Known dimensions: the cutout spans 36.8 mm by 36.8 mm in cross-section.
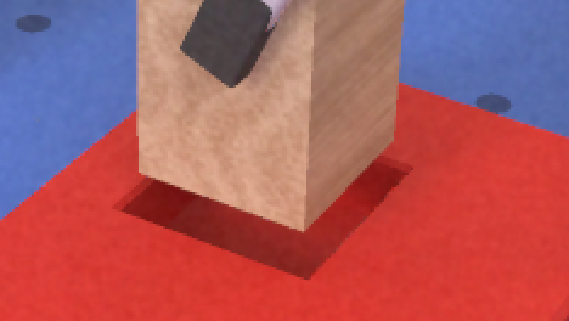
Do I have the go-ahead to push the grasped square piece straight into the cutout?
Yes. It's lined up and straight, so push it straight in.

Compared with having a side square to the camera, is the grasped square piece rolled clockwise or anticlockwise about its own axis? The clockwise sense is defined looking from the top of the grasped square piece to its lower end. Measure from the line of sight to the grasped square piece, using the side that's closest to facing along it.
Clockwise

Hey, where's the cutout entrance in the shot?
x=267, y=186

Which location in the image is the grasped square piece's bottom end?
x=268, y=161

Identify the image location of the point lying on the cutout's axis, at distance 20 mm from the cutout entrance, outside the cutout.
x=270, y=91

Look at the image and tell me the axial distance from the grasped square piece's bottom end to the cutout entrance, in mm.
6 mm

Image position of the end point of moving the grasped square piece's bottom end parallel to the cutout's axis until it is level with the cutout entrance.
x=268, y=188

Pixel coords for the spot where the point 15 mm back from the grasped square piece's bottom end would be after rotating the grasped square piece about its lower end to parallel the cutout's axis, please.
x=271, y=89

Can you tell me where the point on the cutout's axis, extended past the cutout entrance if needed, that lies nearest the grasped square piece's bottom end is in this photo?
x=268, y=159
